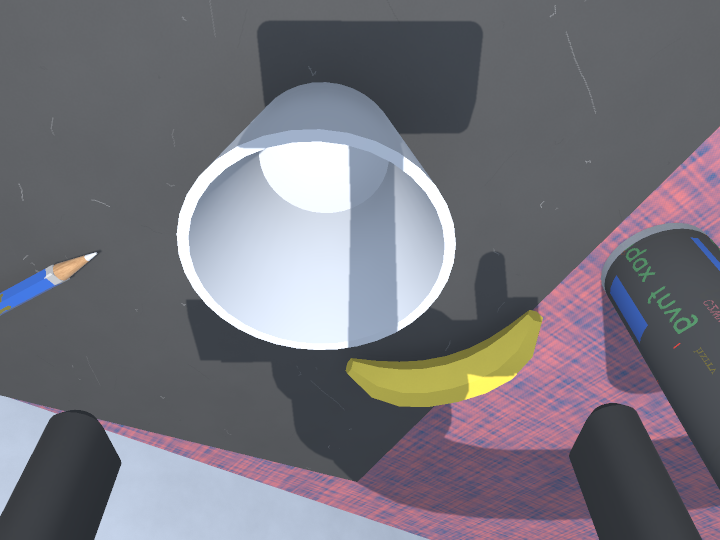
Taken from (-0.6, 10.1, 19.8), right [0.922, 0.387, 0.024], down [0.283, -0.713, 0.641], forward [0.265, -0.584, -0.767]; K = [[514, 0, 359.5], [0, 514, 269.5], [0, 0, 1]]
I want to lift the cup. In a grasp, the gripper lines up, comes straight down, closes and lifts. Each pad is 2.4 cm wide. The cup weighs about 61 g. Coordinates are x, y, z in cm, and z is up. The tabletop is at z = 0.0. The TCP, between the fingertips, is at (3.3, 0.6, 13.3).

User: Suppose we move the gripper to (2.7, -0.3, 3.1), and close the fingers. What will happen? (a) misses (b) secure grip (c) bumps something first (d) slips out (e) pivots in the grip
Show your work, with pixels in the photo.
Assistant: Open fingertips: (188, 207) and (456, 207)
Their height above the table: 3.1 cm
Way in: clear.
The fingers overlap it by 4.0 cm from their tips.
Width at the pads: 8.6 cm
Once gripped, the pads press on it head-on.
Weight: about 61 g
Center of mass: (322, 194), 0.7 cm horizontally from the middle of where it's gripped
The pads can hold that.
Answer: b

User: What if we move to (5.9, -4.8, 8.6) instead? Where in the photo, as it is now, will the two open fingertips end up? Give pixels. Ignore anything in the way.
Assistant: (217, 413) and (495, 409)

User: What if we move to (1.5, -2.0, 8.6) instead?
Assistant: (99, 334) and (427, 331)

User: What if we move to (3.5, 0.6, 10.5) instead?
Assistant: (162, 342) and (546, 339)

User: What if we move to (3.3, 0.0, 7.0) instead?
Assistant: (180, 270) and (496, 268)

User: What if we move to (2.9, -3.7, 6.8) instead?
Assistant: (152, 338) and (433, 336)

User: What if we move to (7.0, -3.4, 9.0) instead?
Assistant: (254, 408) and (545, 404)

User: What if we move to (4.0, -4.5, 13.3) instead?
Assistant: (122, 536) and (482, 529)
